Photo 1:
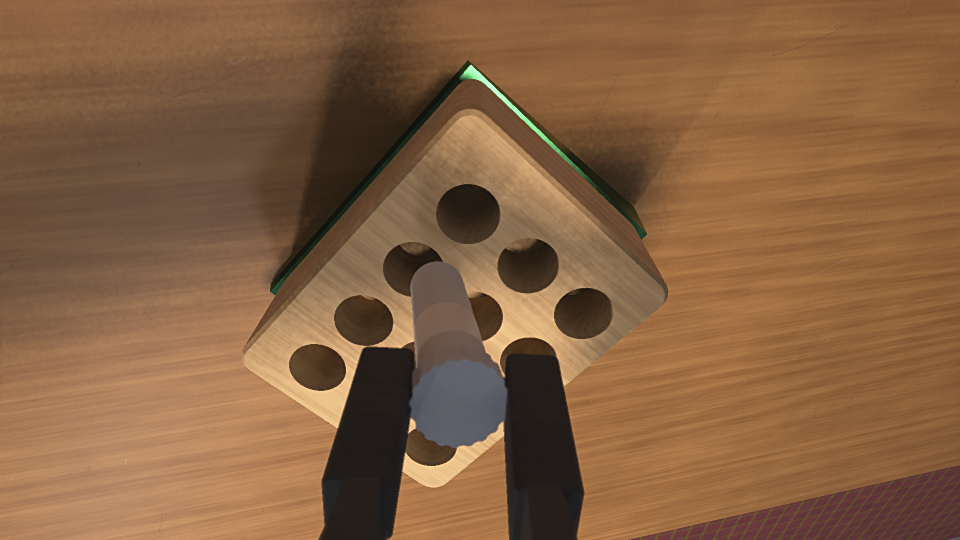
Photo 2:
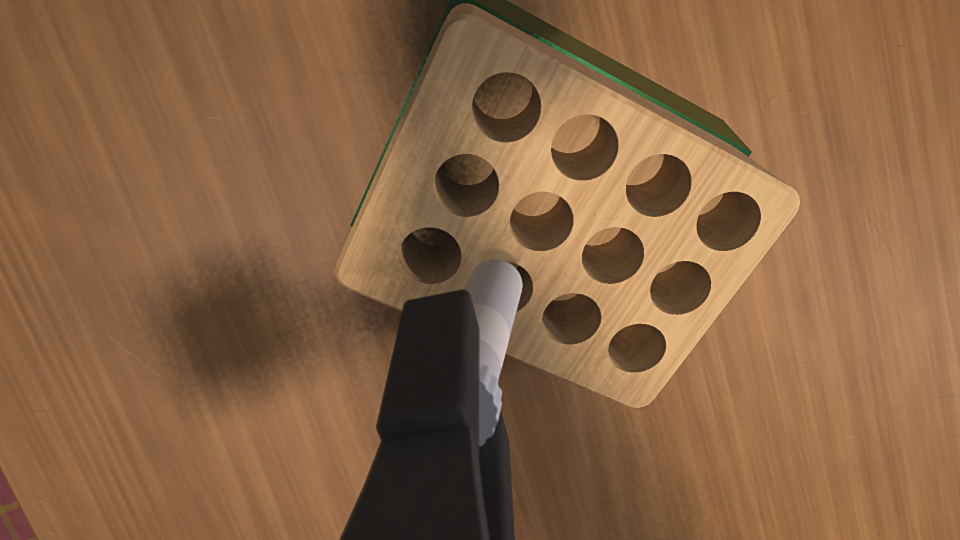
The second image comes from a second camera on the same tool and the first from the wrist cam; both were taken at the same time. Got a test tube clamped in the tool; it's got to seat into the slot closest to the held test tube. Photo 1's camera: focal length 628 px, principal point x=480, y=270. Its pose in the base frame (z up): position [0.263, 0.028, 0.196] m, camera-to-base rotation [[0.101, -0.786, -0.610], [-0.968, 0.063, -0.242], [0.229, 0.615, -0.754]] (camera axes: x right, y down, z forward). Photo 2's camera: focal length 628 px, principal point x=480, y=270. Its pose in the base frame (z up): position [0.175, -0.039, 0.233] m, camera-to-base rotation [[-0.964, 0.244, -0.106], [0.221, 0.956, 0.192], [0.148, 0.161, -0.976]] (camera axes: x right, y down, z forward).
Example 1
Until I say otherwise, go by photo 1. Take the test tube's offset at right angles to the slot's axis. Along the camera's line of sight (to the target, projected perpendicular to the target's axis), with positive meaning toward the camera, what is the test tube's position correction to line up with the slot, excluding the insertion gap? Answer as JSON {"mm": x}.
{"mm": -1.7}

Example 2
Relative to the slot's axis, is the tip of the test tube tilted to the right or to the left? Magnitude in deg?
6 degrees left

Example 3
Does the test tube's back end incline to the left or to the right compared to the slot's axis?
right

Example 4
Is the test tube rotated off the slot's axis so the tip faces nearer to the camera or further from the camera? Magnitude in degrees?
9 degrees further
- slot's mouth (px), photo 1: x=413, y=270
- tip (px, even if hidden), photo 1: x=436, y=285
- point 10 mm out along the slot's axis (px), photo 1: x=410, y=286
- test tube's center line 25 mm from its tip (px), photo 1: x=443, y=321
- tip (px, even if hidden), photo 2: x=496, y=282
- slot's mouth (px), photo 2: x=502, y=288
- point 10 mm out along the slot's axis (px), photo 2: x=504, y=305
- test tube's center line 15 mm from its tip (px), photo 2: x=488, y=304
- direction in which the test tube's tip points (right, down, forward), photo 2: [0.16, -0.35, 0.92]
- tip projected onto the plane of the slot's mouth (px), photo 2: x=495, y=267
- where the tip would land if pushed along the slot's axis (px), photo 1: x=439, y=269

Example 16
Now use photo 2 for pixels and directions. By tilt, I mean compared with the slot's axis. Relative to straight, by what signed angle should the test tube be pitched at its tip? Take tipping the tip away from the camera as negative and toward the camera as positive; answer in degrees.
+6°

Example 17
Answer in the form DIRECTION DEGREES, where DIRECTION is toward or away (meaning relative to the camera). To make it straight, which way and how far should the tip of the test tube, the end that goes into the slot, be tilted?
toward 6
